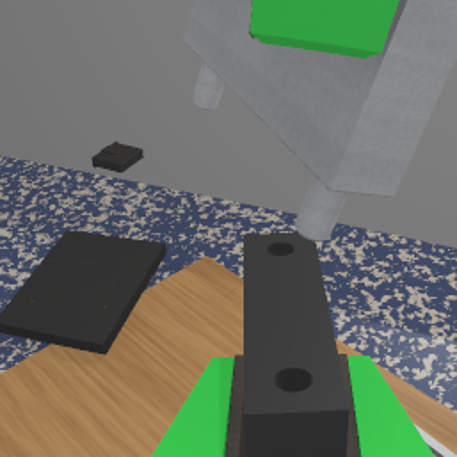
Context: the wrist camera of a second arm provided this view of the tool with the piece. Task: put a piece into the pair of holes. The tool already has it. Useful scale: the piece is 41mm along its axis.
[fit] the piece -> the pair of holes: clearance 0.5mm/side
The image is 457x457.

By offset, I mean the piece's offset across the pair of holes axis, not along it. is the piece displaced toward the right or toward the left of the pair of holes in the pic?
toward the left
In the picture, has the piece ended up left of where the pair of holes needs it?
Yes
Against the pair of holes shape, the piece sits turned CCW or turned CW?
CCW
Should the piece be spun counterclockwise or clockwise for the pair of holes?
Clockwise
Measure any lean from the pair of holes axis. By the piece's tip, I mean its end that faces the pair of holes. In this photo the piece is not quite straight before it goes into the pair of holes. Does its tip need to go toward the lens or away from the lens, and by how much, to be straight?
Toward the lens, 2.3°
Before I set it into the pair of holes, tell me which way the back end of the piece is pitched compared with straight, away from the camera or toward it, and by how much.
Toward the camera by 2.3°
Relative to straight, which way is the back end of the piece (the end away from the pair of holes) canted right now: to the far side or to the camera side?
Camera side
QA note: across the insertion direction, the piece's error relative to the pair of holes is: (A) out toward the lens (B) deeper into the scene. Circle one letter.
A
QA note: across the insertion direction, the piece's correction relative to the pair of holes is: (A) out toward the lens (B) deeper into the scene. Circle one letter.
B
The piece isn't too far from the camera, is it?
No, it isn't.
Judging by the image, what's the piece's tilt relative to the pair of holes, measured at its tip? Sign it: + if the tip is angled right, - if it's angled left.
-19.9°
